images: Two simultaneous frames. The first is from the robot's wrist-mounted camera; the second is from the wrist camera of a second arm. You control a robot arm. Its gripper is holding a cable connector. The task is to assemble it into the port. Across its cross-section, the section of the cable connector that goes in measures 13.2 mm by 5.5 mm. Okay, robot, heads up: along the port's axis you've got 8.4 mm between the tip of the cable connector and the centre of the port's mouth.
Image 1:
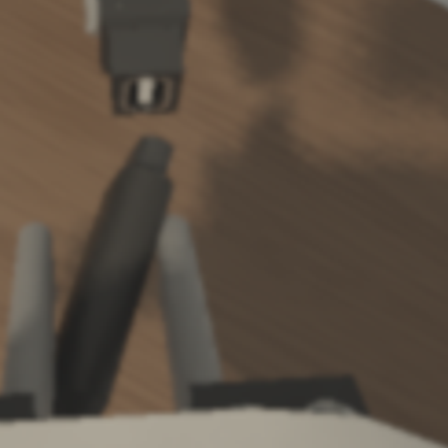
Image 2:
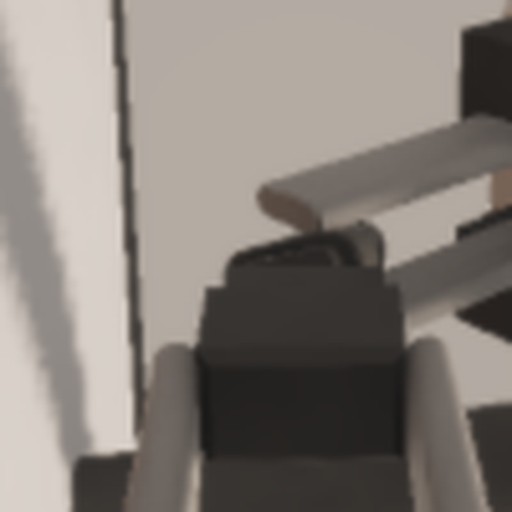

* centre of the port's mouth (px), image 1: (146, 95)
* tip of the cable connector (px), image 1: (150, 152)
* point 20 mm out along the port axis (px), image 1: (155, 222)
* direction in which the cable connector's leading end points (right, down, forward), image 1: [0.30, -0.85, 0.43]
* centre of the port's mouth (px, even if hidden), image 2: (304, 307)
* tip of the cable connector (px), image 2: (283, 276)
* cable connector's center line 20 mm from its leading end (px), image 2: (307, 265)
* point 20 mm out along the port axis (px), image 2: (306, 240)
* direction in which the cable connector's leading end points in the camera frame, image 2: [-0.15, 0.03, -0.99]
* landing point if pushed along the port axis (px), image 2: (281, 307)
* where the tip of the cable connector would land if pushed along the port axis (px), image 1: (146, 101)

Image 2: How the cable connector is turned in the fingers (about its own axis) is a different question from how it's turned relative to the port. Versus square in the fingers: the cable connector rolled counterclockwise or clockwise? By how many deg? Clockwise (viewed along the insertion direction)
14° clockwise

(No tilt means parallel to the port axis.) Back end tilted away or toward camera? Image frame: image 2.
away

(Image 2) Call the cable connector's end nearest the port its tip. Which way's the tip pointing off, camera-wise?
Toward the camera.

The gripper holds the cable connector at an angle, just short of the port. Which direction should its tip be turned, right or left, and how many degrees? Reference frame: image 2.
Right, 9 degrees

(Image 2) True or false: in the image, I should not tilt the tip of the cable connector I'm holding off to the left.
True

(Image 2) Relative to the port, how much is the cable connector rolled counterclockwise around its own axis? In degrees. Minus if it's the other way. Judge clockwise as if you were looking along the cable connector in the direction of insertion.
-13

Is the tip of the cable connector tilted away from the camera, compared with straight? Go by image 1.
Yes

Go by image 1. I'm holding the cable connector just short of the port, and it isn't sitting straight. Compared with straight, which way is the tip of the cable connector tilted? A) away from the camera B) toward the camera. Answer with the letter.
A
